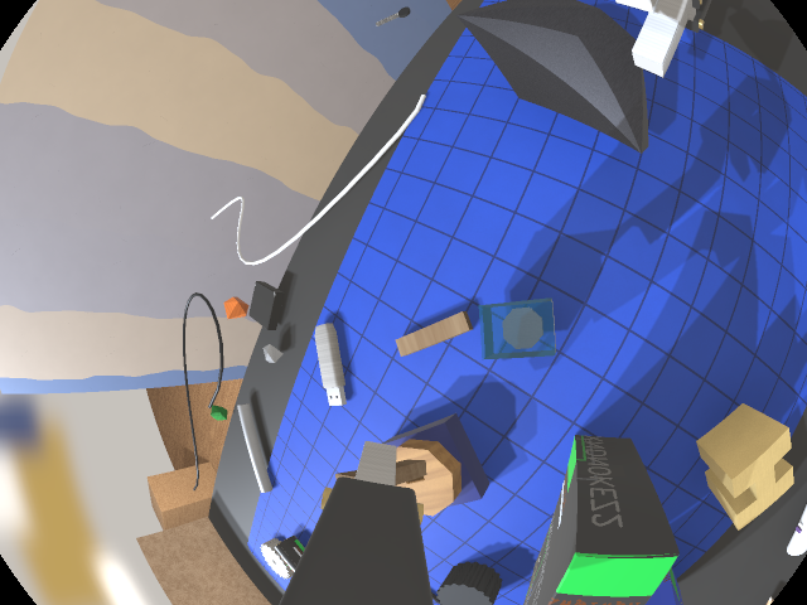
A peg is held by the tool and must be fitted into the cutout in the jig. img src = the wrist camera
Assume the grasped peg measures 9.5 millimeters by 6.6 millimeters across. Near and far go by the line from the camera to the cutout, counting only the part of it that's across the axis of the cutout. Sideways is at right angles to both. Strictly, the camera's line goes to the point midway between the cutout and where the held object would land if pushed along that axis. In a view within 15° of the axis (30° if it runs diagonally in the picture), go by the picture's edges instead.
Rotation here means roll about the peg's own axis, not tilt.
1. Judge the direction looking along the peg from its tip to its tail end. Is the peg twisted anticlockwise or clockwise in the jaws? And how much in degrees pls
Clockwise, 26°
